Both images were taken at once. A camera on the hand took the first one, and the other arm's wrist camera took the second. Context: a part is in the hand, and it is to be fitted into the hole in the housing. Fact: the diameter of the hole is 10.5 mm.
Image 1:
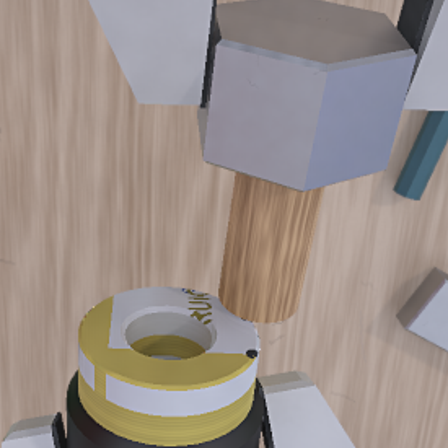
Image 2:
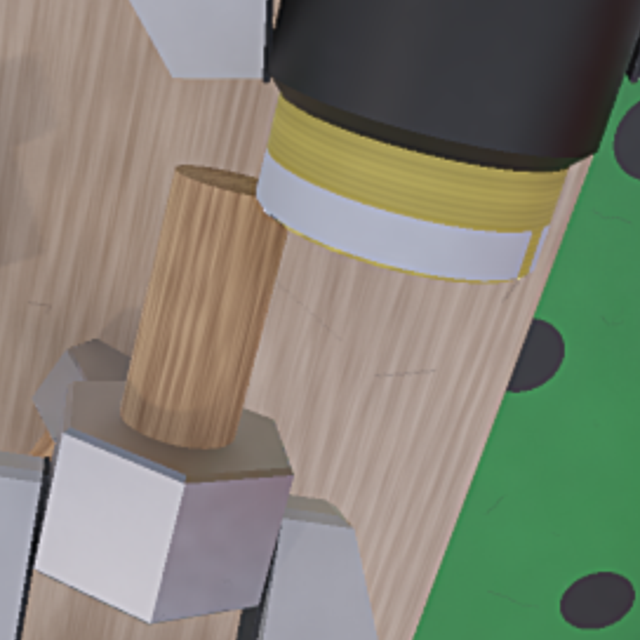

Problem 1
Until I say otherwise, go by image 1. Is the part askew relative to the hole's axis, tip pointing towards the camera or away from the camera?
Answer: away
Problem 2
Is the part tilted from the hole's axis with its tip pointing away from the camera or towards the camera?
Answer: away
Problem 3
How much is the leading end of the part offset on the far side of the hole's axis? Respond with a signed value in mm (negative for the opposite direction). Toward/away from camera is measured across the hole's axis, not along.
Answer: +9
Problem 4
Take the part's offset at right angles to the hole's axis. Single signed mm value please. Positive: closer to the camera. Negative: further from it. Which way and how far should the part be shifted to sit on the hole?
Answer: 9
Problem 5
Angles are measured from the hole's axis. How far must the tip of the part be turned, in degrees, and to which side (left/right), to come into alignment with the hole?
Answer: 2.3 degrees, right
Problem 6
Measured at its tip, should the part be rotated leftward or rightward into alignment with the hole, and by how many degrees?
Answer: Rightward, 2.3°
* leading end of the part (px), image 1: (258, 297)
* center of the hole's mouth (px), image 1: (168, 331)
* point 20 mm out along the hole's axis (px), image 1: (177, 177)
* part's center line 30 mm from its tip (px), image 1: (299, 72)
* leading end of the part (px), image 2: (236, 182)
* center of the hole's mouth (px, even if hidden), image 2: (393, 228)
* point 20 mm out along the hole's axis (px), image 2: (329, 453)
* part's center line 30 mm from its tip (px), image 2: (156, 509)
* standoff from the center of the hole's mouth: 1 mm
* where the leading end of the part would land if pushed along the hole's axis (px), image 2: (237, 174)
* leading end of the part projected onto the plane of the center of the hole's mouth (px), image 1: (257, 302)
